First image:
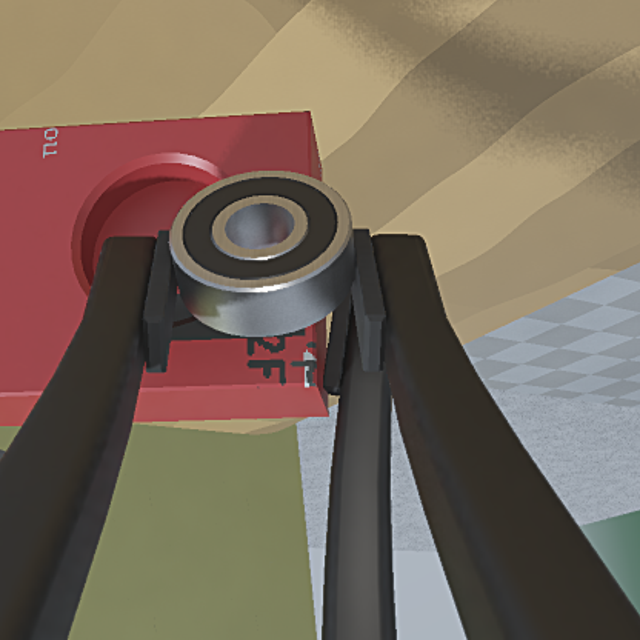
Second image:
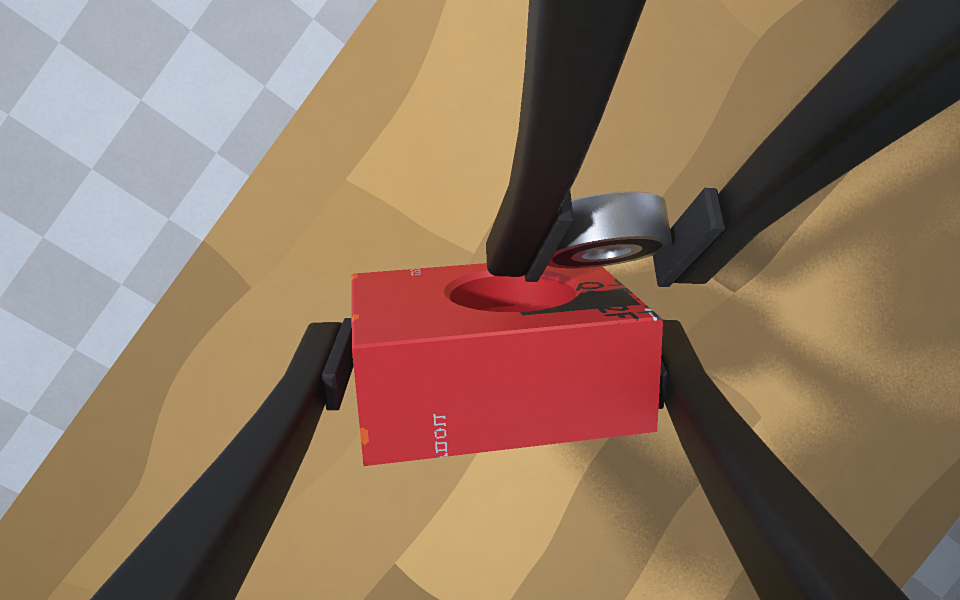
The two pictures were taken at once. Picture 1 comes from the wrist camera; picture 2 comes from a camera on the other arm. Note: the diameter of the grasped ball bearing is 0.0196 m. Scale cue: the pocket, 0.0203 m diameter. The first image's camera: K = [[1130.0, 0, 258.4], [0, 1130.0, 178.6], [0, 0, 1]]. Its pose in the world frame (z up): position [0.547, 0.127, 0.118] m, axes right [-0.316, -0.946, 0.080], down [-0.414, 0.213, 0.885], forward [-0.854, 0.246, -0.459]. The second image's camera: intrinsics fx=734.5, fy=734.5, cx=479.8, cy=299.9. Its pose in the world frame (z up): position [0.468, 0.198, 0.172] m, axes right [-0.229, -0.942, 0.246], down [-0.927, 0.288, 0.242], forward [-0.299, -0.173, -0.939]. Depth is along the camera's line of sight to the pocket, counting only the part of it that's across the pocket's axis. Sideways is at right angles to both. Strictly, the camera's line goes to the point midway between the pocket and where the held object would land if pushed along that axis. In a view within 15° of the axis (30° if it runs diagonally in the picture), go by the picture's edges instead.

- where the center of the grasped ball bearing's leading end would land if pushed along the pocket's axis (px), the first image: (273, 289)

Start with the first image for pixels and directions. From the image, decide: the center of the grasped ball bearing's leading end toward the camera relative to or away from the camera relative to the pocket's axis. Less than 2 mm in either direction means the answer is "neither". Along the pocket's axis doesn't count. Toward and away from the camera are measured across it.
toward
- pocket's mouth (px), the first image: (161, 238)
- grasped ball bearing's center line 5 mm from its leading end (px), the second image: (602, 221)
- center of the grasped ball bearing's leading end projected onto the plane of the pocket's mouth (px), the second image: (605, 294)
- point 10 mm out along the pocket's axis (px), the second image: (511, 227)

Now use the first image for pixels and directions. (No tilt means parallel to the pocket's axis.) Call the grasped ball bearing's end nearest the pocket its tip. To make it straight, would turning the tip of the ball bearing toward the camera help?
No

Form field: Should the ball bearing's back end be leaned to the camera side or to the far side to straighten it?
The back end should be leaned 26° to the camera side.
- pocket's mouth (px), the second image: (512, 288)
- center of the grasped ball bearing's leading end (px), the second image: (606, 253)

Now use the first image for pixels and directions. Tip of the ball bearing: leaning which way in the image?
Left

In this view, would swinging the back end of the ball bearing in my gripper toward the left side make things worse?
No
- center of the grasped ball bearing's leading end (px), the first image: (266, 271)
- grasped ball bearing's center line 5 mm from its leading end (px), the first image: (261, 237)
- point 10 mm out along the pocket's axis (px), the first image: (142, 208)
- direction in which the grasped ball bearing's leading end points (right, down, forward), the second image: [0.10, 0.98, -0.16]
